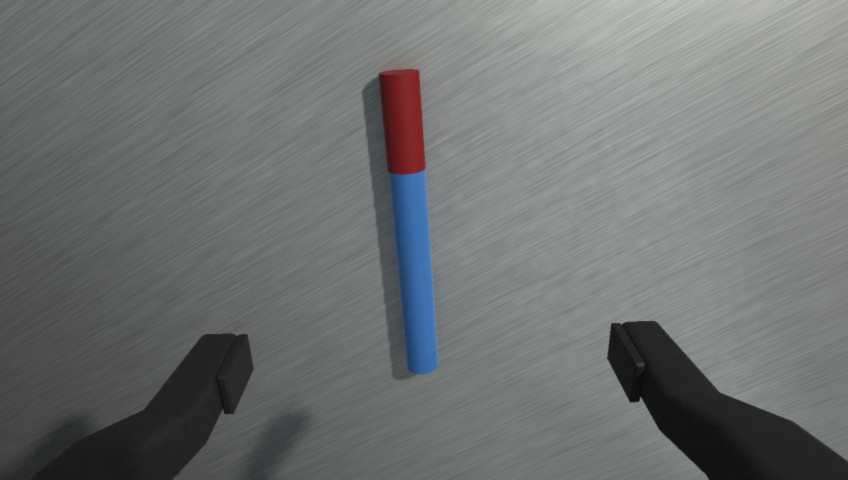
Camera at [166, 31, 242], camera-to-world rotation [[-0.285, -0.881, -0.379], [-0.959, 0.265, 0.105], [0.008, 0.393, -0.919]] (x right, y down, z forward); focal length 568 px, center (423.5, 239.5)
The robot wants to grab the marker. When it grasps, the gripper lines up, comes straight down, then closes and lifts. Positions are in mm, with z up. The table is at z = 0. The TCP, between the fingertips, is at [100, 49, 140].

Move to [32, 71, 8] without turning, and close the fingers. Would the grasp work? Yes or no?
Yes

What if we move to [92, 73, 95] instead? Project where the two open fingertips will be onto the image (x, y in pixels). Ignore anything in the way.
[228, 307] and [486, 299]

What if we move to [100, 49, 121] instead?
[272, 307] and [584, 297]

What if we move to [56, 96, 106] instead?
[197, 442] and [445, 434]
